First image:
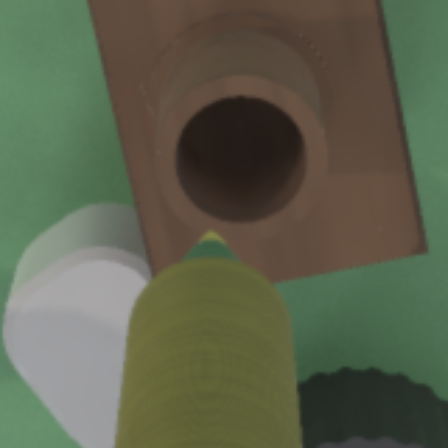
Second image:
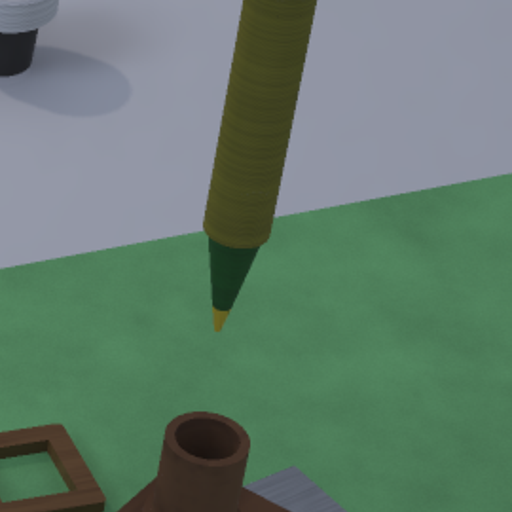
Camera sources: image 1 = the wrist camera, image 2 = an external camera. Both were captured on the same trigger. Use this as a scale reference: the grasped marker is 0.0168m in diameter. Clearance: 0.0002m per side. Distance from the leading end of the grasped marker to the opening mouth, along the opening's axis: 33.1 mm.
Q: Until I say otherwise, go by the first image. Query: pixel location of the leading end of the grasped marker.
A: (211, 238)

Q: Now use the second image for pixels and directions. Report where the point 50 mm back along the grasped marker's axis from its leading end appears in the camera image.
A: (248, 165)

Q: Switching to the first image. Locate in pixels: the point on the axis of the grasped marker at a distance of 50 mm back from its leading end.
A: (208, 405)

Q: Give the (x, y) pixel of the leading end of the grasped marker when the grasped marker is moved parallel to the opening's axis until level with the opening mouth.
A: (212, 158)

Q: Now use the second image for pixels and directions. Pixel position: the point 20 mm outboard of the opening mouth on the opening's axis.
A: (219, 378)

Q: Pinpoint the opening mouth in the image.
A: (207, 438)

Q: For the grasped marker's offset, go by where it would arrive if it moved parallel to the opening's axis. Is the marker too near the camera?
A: No

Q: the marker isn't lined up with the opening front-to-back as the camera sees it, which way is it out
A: back, away from the camera

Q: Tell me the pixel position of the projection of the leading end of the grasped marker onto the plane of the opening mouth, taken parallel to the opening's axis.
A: (198, 430)

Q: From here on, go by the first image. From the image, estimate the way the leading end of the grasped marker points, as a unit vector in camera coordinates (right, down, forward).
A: [0.02, -0.34, 0.94]

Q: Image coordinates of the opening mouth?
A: (241, 160)

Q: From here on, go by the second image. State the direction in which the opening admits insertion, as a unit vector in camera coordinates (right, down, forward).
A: [-0.07, 0.77, 0.63]

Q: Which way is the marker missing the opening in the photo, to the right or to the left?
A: It's missing it to the left.

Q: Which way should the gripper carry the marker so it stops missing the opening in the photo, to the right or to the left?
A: It should carry it to the right.

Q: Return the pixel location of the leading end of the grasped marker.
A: (217, 330)

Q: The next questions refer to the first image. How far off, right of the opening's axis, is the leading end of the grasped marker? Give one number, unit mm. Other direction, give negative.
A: -3.7

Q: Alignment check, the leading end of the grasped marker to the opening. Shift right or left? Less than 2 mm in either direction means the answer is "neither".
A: Right
